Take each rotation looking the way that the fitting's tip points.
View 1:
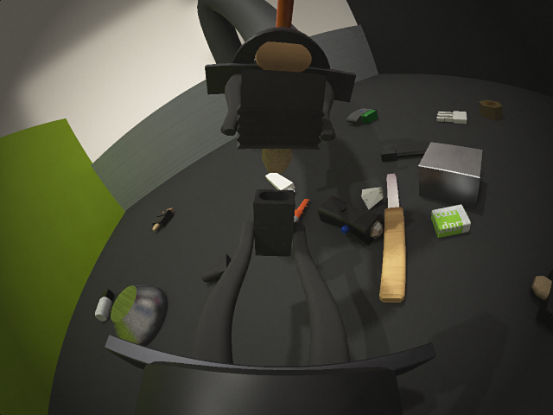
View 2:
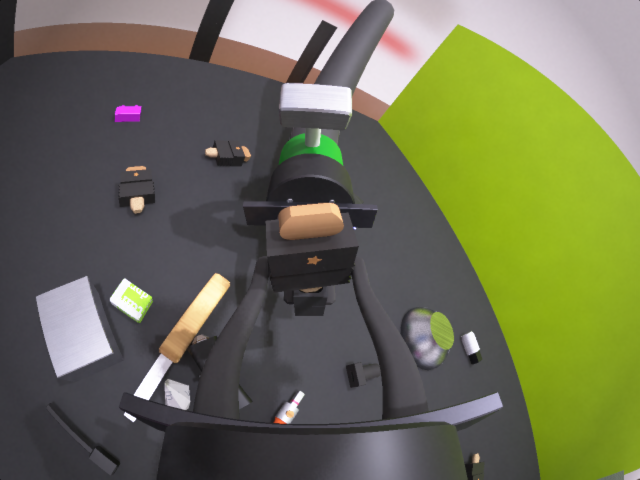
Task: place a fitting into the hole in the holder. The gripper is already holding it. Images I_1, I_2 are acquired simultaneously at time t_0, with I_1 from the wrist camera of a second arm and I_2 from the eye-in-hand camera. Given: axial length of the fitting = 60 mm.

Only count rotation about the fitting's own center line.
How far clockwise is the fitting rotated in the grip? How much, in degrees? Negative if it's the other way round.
-8
